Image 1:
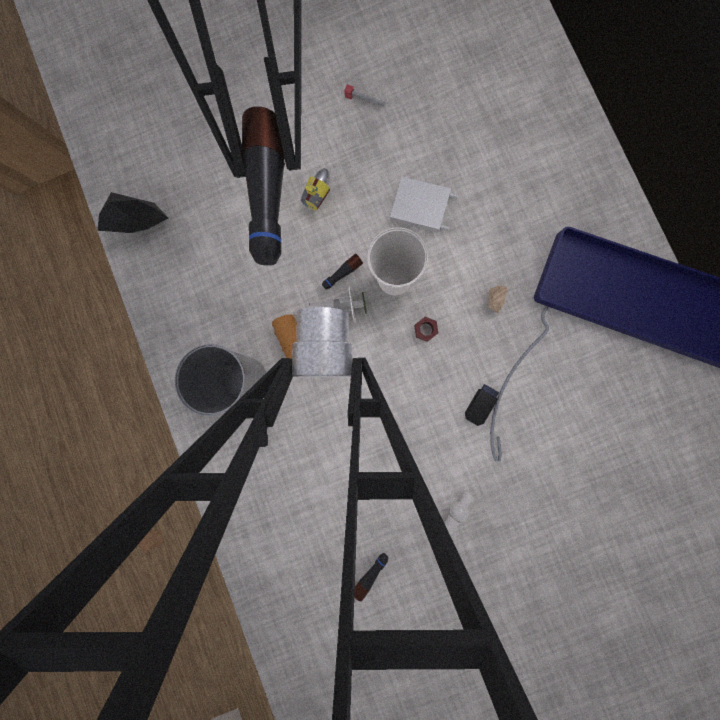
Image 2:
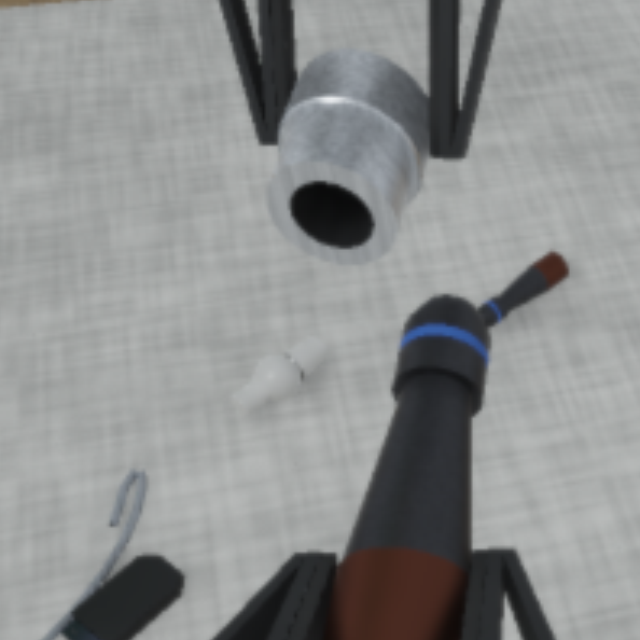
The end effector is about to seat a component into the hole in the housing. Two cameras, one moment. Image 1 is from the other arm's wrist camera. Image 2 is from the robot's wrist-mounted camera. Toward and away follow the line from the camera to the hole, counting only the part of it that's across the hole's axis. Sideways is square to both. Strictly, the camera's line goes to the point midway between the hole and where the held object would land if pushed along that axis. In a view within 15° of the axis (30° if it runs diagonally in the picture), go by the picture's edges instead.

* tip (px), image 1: [265, 261]
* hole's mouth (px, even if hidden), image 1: [322, 313]
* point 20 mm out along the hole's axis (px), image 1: [323, 262]
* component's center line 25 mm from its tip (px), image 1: [264, 198]
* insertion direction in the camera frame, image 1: [0.01, 1.00, -0.08]
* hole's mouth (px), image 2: [332, 216]
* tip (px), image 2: [451, 315]
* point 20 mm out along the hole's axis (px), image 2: [298, 316]
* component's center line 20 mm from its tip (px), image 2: [430, 435]
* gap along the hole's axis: 19.5 mm
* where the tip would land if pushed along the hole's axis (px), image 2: [474, 215]
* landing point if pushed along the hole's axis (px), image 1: [264, 312]

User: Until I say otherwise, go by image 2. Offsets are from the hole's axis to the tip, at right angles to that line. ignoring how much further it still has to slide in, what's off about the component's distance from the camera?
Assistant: it's too close

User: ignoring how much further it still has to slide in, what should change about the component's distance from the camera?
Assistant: make it farther

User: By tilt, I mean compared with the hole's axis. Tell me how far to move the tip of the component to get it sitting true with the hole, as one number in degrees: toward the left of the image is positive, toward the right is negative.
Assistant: -2.5°

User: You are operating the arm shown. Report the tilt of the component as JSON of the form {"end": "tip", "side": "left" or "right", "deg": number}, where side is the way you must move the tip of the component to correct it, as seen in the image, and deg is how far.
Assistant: {"end": "tip", "side": "right", "deg": 2.5}

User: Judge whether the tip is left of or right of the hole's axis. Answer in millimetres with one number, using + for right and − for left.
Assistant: 19.3

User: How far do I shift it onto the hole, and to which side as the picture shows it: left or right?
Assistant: 19.3 mm to the left

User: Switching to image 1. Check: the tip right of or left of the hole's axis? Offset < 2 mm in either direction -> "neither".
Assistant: left

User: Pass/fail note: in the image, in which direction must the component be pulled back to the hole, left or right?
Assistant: Right
